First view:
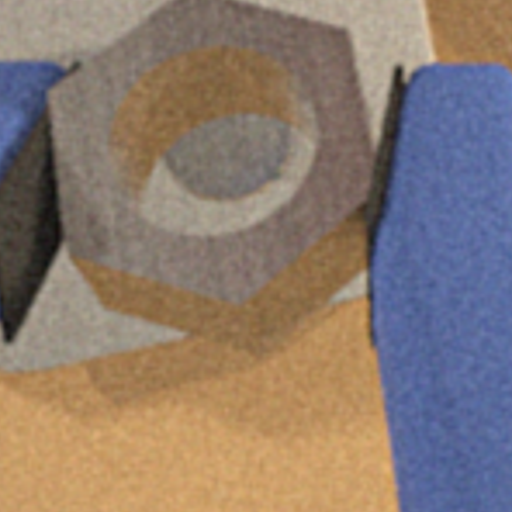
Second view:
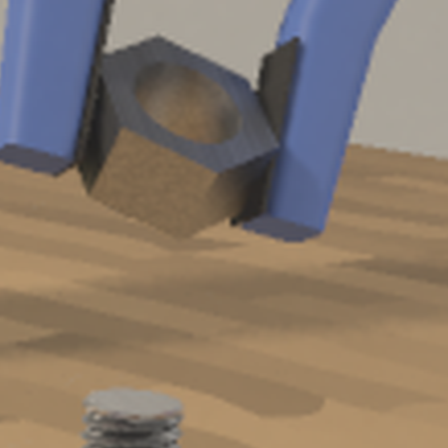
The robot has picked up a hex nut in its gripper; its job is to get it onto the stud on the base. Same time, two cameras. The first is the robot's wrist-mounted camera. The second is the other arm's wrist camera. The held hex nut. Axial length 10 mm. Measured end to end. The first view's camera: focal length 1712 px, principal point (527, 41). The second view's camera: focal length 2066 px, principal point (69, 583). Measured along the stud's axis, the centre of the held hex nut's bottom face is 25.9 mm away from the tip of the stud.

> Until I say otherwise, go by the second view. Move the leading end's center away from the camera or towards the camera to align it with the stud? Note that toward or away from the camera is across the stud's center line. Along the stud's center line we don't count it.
towards
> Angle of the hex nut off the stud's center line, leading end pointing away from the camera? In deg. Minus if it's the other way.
29
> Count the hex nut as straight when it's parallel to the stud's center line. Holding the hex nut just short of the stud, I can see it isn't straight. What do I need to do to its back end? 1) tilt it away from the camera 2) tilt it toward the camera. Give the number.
1
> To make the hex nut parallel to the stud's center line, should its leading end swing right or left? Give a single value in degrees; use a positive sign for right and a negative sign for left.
19
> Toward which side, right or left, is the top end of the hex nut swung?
right
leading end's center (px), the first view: (238, 201)
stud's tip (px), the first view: (226, 132)
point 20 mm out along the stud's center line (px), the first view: (238, 169)
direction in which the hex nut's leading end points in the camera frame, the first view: [0.01, 0.47, 0.88]
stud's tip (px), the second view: (134, 400)
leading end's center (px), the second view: (151, 172)
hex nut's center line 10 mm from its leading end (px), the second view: (186, 103)
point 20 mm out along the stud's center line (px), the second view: (147, 227)
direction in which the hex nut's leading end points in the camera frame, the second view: [-0.36, 0.60, 0.71]
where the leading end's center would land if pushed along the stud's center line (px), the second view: (133, 397)
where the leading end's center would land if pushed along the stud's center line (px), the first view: (222, 148)
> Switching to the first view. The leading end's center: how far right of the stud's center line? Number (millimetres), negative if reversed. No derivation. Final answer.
0
